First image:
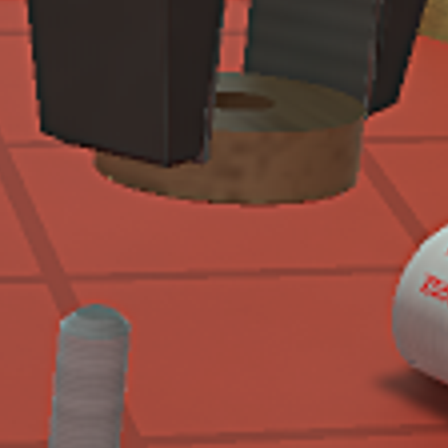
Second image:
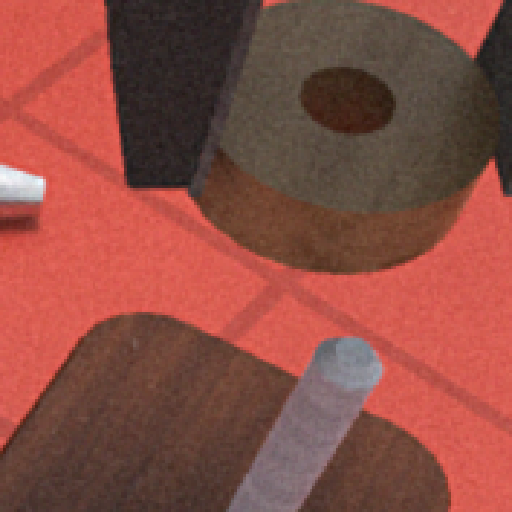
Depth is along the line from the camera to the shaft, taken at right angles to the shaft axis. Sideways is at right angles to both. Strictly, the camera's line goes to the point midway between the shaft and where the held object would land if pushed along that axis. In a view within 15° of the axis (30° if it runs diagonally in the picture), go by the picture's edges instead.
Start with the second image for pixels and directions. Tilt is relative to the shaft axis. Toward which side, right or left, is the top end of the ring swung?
left
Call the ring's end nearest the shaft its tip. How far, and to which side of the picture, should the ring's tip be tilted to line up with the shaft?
2.6° to the left
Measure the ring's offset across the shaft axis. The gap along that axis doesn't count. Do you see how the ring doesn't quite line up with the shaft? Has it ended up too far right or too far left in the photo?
It's ended up too far left.
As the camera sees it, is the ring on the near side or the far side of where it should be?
the far side
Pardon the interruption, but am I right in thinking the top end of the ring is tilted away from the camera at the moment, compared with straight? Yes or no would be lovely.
No
